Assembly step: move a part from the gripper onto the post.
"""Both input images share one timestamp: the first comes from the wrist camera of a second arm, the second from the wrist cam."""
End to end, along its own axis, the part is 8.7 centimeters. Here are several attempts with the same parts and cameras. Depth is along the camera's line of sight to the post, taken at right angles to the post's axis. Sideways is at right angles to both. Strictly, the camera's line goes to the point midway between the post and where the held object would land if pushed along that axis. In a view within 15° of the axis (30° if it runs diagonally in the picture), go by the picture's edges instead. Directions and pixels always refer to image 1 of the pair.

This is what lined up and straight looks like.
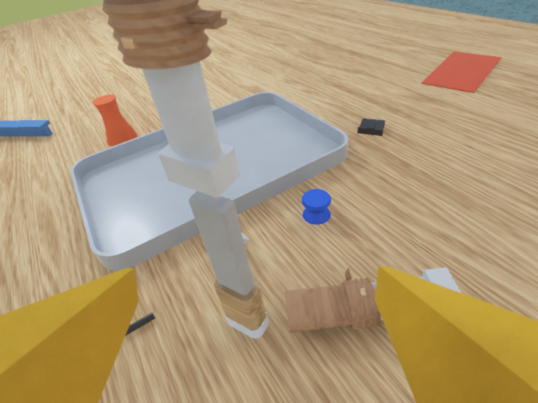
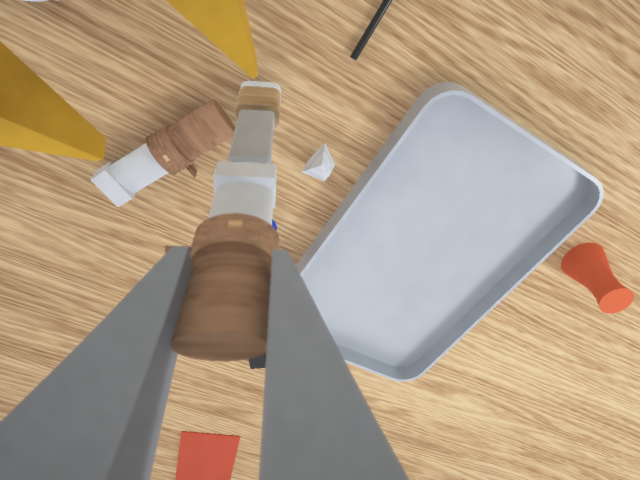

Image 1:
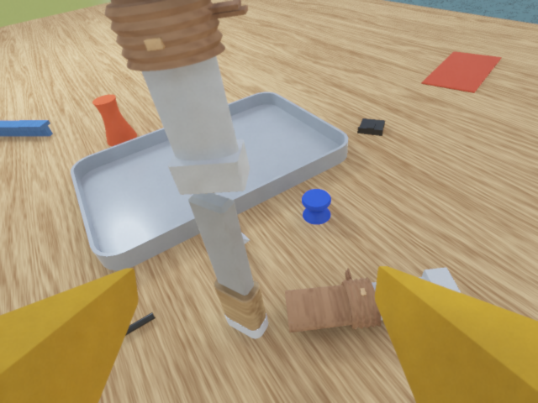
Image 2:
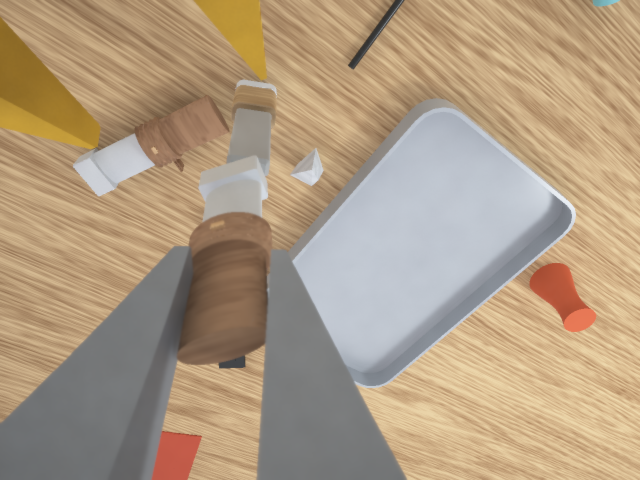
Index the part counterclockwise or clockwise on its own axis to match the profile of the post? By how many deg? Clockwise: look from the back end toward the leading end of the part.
26.1° clockwise
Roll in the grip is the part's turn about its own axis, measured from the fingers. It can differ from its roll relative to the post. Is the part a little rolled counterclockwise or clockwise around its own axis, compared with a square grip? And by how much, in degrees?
20.5° counterclockwise
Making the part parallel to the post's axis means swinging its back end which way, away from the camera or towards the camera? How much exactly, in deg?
1.5° towards
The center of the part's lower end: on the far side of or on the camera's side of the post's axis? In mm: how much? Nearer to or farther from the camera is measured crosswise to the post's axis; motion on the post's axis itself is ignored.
3 mm to the camera's side
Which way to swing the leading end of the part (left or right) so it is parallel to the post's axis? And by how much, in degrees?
1.8° left
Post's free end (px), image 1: [209, 197]
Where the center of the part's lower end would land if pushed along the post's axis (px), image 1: [220, 199]

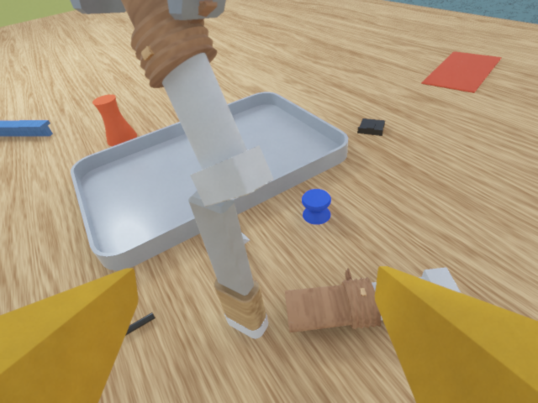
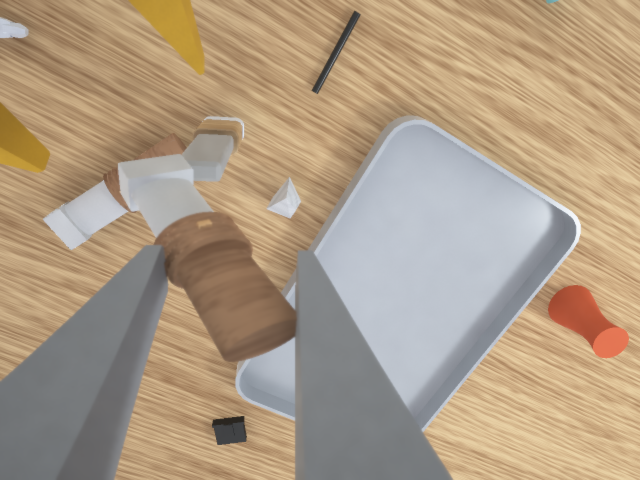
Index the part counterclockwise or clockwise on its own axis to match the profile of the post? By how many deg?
0.0°
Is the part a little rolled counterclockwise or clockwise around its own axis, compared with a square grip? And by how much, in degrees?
4.8° clockwise
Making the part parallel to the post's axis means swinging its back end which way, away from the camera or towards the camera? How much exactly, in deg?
33.4° towards
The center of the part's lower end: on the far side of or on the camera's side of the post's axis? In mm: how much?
12 mm to the camera's side
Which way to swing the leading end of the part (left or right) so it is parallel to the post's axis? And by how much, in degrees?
9.6° left
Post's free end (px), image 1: [209, 197]
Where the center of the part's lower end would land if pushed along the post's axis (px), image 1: [242, 211]

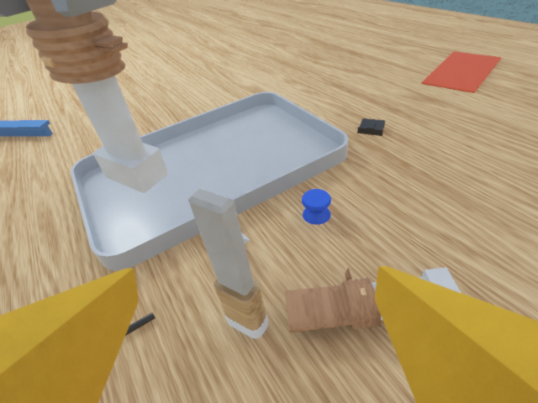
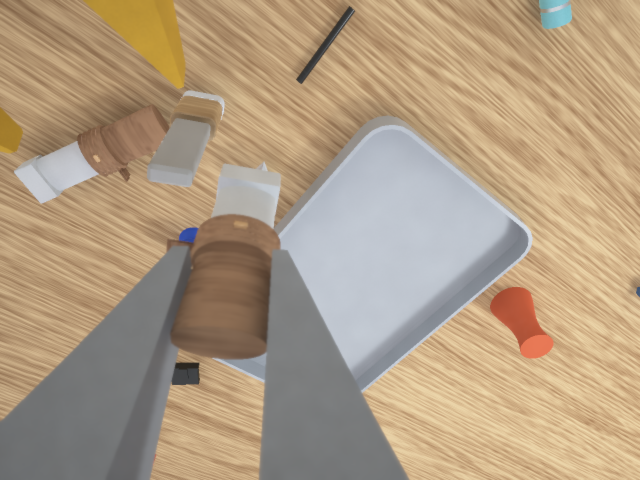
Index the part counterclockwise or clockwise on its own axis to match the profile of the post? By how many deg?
0.1° counterclockwise
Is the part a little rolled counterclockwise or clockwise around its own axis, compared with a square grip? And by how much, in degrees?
7.5° clockwise
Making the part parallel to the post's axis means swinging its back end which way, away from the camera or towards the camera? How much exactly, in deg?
1.1° away
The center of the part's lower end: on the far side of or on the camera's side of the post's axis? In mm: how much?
23 mm to the far side
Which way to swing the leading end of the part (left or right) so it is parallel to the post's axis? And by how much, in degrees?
0.4° right
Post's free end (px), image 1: [209, 197]
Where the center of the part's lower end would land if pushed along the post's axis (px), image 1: [140, 183]
